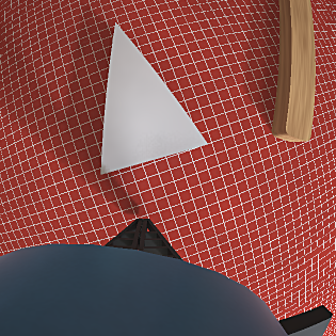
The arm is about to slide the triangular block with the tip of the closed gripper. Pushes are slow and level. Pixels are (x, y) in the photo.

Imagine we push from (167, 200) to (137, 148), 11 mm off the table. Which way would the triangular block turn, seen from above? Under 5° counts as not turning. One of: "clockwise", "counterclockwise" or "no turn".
clockwise
